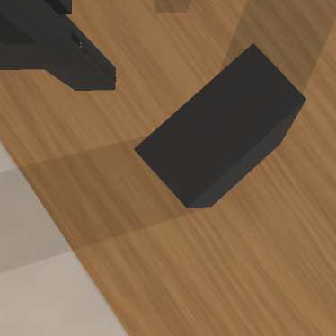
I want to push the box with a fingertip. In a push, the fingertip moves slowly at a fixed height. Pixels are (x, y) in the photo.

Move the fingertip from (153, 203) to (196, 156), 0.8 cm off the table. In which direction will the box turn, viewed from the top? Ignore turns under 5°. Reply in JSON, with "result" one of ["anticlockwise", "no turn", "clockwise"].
{"result": "clockwise"}
